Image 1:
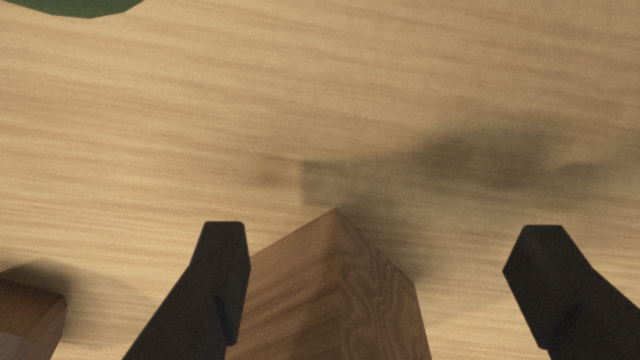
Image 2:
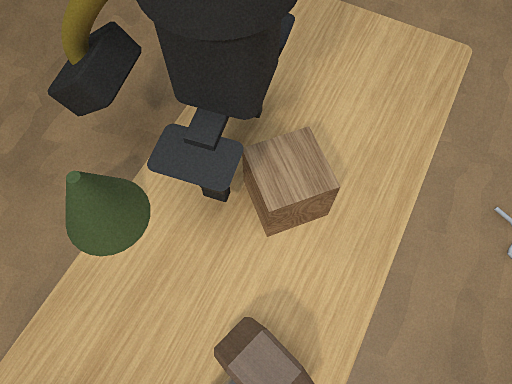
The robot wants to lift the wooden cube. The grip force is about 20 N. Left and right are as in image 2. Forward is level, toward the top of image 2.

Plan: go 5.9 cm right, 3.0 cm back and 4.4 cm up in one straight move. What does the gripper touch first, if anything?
The wooden cube
